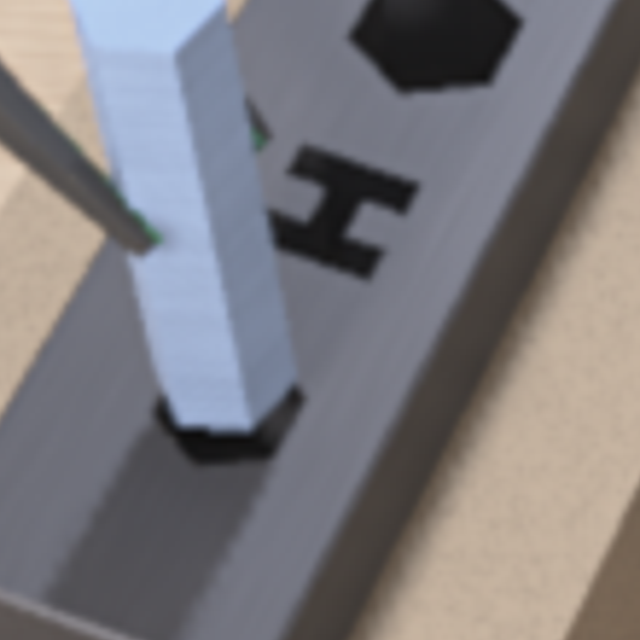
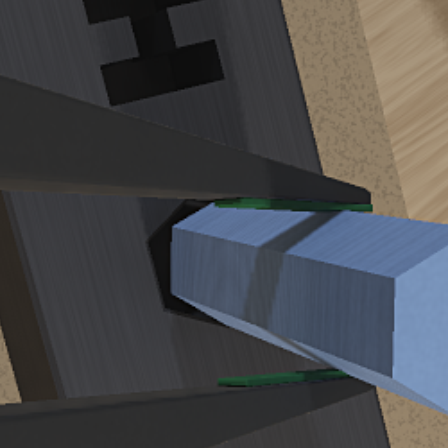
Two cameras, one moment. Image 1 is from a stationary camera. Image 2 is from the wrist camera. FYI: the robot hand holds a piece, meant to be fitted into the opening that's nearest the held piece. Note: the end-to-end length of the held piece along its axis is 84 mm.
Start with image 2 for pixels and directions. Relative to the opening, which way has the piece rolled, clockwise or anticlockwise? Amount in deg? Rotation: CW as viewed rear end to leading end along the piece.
Clockwise, 15°
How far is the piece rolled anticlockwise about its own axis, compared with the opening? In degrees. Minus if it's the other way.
-15
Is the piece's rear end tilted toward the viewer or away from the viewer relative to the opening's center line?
Toward
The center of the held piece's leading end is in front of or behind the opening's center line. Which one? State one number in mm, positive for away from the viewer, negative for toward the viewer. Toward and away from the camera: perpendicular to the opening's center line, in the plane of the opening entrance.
-0.3
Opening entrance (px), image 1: (228, 405)
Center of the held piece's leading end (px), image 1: (226, 373)
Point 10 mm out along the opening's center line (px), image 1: (226, 364)
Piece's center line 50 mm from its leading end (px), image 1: (180, 159)
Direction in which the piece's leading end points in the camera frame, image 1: [0.09, 0.62, 0.78]
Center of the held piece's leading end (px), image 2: (226, 259)
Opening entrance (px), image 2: (211, 259)
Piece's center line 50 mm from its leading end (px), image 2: (347, 292)
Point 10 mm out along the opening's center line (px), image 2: (234, 260)
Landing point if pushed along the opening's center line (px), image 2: (210, 258)
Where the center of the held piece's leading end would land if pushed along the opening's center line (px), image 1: (228, 403)
